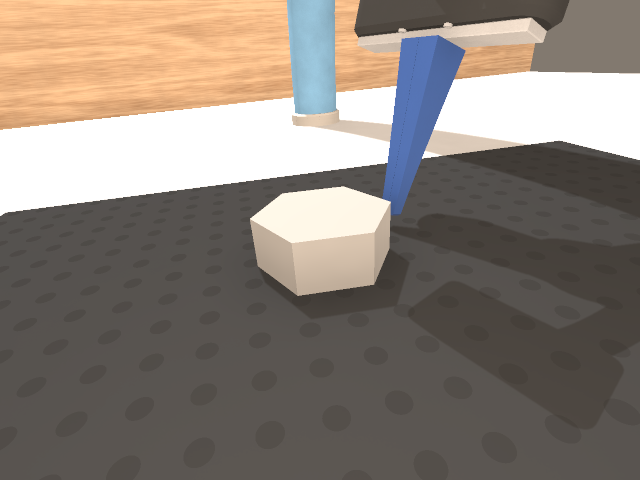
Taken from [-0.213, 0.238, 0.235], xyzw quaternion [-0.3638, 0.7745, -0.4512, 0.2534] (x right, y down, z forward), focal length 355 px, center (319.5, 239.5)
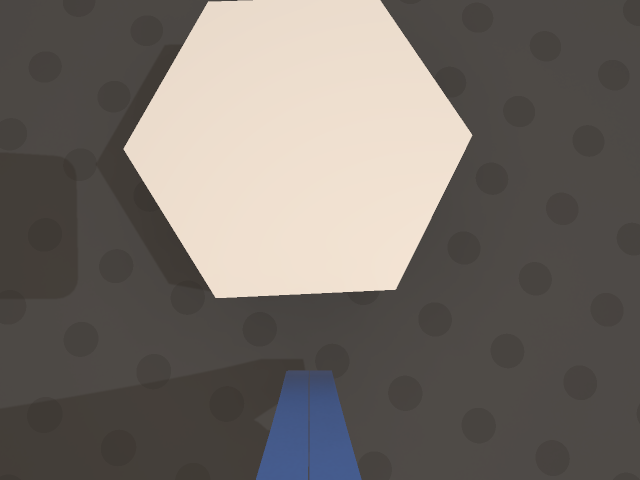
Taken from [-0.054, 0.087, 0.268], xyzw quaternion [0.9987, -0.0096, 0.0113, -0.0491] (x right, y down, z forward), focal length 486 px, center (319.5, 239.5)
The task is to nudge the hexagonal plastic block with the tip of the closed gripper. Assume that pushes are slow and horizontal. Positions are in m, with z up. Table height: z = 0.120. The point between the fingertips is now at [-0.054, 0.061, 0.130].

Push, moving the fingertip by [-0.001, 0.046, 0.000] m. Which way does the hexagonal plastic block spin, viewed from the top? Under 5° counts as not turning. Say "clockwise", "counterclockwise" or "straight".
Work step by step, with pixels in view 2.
The push goes from [309, 380] to [302, 214].
In view 2, it goes mostly up.
The center of mass is at [300, 159]. Projected to the push's height, it's at [301, 164].
The push's line passes through the center of mass.
Pushing up, through the center of mass, slides it with almost no turn.
Answer: straight
